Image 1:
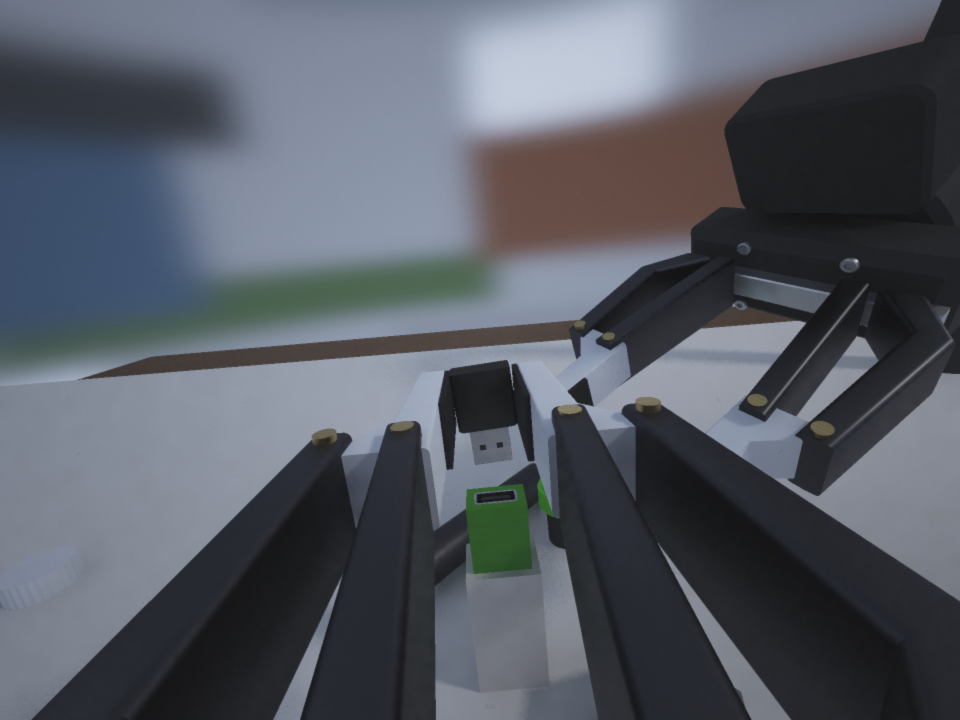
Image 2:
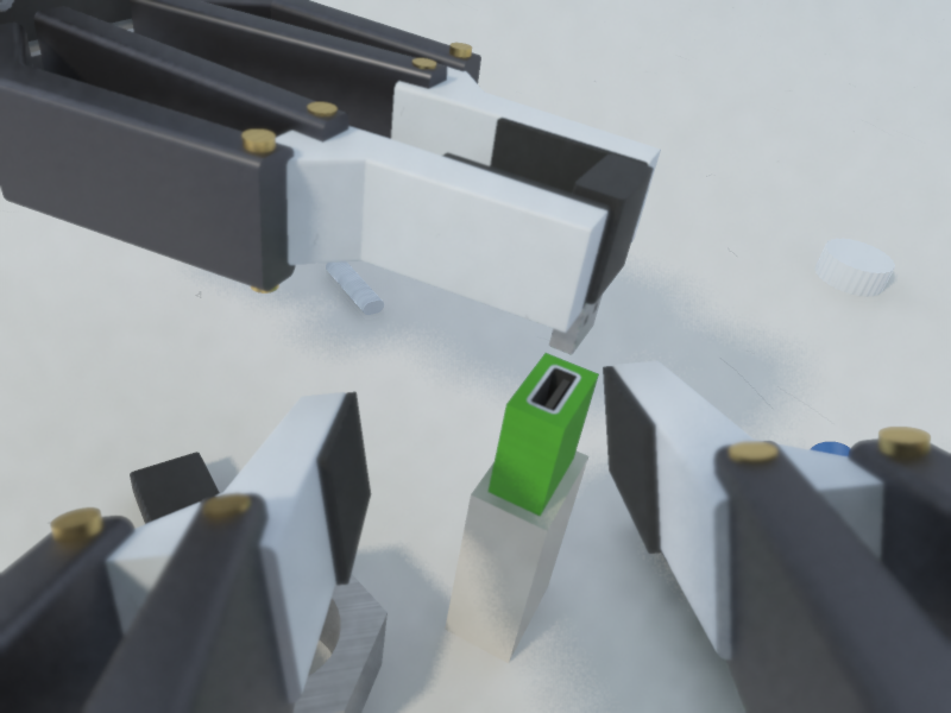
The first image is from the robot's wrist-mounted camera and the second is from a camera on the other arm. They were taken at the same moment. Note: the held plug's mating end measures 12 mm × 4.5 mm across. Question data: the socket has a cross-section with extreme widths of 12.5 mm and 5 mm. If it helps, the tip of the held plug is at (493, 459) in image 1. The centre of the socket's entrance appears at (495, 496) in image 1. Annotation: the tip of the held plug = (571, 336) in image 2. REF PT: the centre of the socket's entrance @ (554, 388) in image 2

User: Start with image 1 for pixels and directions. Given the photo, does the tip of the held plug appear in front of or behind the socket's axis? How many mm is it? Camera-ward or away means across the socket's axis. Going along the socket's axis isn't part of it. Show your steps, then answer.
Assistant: Image 1: tip at (493, 459), socket at (495, 496)
Image 2: tip at (571, 336), socket at (554, 388)
Let g be the gap along the axis, d the offset away from image 1's camera, and s the offset to the right in image 1
s ≈ 0.6 mm
In image 1 it looks 11.3 mm out along the axis: 0.82 g + 0.57 d = 11.3
In image 2 it looks 0.6 mm across the axis (right is positive): 0.97 d - 0.22 s = 0.6
Solving: g = 13.3 mm, d = 0.8 mm
Final answer: Behind, 0.8 mm
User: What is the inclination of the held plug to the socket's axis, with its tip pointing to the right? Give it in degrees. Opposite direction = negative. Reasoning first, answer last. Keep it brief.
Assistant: Tip at (493, 459)
30 mm back along its center line: (479, 369)
If it were straight, that would be at (484, 368)
The difference has a component of 5.5 px to the left
At about 3.35 px/mm, that's 5.5 / 3.35 = 1.6 mm
Its tail end leans asin(1.6 / 30) = 3° that way, so its tip points to the right
Final answer: 3
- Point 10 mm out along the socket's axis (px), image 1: (492, 469)
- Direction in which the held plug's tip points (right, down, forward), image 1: [0.15, 0.96, 0.25]
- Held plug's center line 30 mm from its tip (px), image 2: (615, 178)
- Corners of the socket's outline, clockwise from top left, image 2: (554, 366), (577, 376), (554, 411), (529, 401)
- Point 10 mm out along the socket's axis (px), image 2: (565, 347)
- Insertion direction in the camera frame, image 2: [-0.13, 0.79, 0.60]
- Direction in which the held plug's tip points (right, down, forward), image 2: [-0.16, 0.81, 0.56]
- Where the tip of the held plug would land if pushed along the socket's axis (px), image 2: (556, 391)
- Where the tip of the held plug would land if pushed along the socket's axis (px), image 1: (497, 495)
